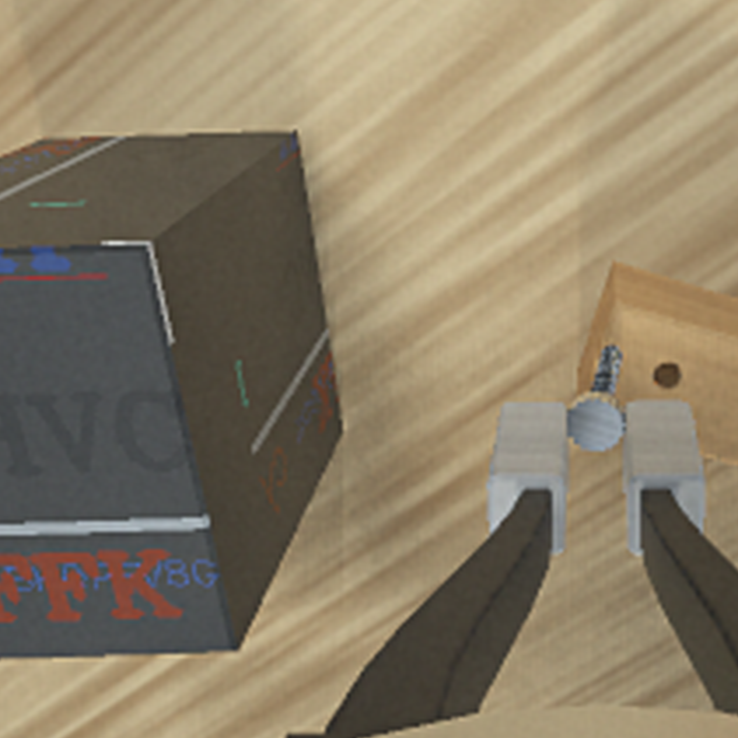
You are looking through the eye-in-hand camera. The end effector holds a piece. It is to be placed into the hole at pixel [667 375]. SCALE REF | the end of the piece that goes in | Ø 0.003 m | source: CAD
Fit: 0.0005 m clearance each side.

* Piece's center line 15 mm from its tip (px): (601, 398)
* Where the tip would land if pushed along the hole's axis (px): (611, 353)
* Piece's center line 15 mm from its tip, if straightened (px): (613, 398)
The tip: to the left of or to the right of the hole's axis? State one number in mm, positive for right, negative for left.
-7.5
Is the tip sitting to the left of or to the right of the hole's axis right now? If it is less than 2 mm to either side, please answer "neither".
Left
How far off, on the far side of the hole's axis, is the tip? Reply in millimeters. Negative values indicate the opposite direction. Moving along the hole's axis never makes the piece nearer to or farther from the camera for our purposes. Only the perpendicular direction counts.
-4.3
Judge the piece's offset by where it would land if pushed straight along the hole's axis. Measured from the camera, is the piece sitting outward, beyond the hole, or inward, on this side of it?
Inward
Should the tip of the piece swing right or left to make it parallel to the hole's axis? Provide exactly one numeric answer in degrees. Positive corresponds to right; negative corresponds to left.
-6
